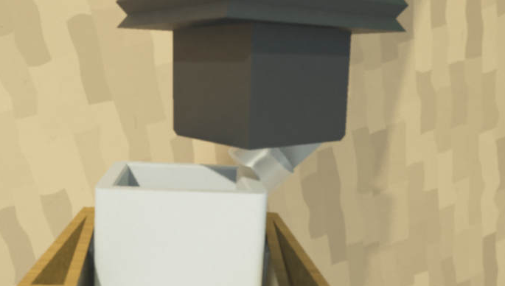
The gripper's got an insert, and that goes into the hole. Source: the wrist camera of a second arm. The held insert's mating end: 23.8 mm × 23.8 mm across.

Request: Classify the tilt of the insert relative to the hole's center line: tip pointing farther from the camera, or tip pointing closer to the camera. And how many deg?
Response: farther, 1°
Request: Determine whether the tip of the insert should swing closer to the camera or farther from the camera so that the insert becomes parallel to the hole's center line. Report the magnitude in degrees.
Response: closer, 1°
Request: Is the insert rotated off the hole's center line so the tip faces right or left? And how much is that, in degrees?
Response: right, 2°
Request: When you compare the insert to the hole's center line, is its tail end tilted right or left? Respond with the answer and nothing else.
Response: left
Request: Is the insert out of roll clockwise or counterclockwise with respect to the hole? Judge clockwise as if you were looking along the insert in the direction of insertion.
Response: counterclockwise
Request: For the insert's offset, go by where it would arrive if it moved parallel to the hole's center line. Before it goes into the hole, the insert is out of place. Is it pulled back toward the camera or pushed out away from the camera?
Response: Pulled back
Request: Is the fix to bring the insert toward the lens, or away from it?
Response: Away from the lens, 4.1 mm.
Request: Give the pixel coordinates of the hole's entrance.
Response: [182, 175]
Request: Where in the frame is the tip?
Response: [257, 138]
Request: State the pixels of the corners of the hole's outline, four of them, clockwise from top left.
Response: [128, 163], [236, 167], [249, 189], [114, 185]
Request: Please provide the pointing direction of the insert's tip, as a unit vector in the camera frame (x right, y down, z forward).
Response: [-0.02, 0.98, 0.20]
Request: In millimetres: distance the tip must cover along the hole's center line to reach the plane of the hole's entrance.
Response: 8.8 mm
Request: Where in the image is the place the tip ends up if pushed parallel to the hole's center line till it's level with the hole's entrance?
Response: [254, 182]
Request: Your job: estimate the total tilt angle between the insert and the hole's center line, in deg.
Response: 2°
